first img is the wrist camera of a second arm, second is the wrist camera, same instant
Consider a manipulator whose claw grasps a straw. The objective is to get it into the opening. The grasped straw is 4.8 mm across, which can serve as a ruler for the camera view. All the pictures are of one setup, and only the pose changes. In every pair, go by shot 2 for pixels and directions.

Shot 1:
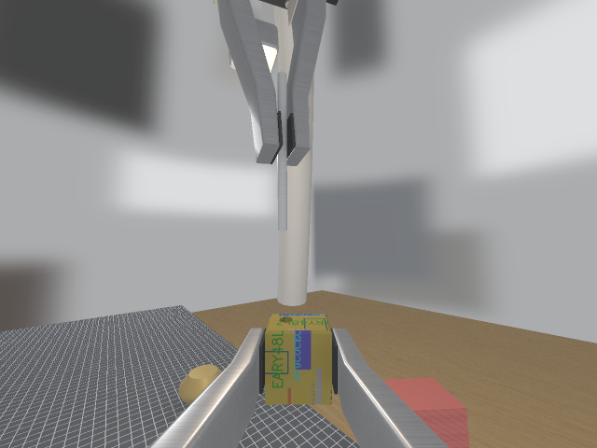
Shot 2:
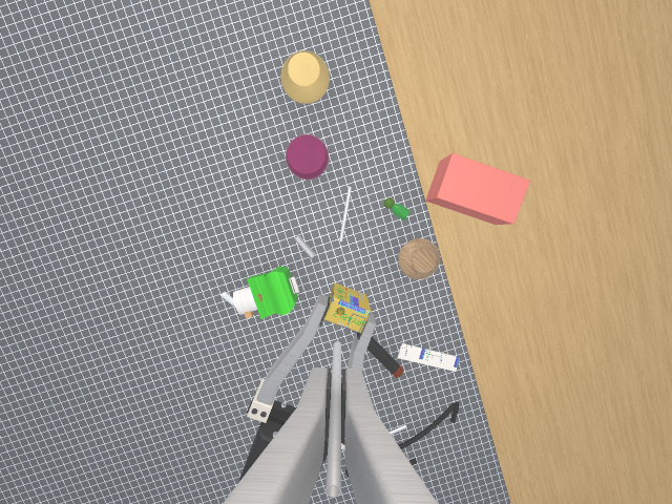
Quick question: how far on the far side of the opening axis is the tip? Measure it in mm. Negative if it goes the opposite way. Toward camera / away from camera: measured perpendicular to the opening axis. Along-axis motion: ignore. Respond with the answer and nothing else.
0.0
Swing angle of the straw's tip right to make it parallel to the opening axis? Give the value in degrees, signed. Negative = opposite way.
0.0
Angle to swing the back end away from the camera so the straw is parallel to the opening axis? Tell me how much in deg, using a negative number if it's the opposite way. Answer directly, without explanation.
0.0
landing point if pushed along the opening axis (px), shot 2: (338, 311)

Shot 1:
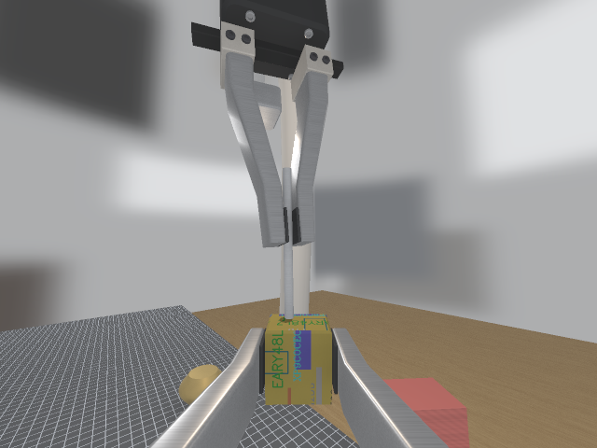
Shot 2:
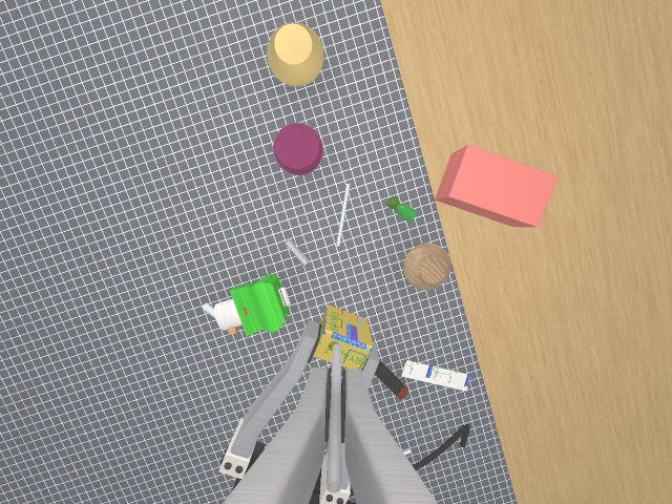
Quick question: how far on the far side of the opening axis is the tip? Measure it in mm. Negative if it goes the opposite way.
0.1
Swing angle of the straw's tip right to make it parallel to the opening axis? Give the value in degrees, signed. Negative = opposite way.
0.2
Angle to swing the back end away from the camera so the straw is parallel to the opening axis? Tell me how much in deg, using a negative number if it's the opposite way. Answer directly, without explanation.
3.5
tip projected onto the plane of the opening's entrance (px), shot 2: (337, 346)

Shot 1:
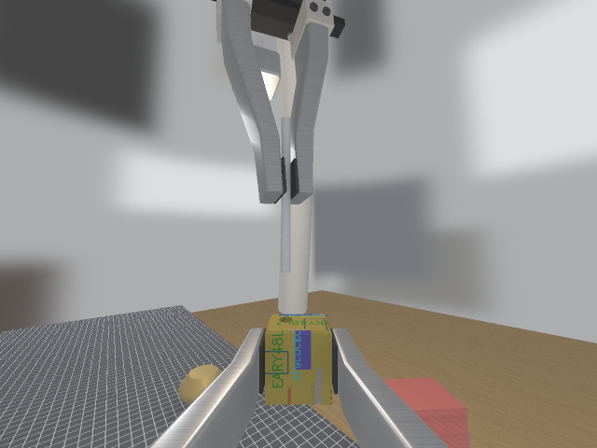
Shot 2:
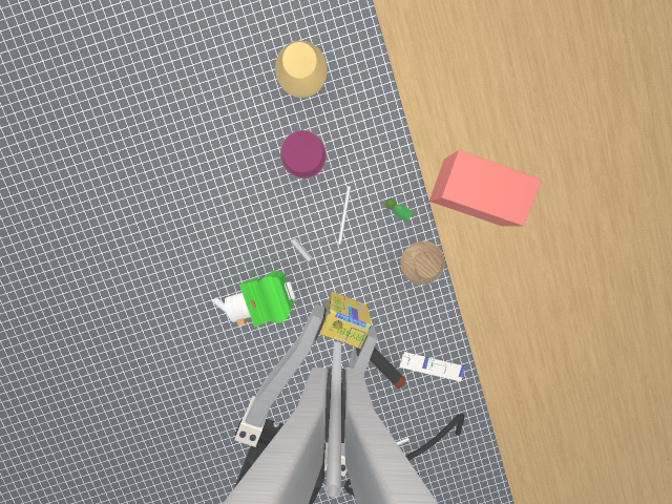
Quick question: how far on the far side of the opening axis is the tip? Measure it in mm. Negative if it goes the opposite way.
0.0
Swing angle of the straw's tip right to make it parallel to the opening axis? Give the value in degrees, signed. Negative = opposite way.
0.0
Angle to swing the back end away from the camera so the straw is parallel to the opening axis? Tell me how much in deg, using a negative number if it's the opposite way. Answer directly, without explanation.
0.0
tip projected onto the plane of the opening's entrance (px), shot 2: (337, 324)
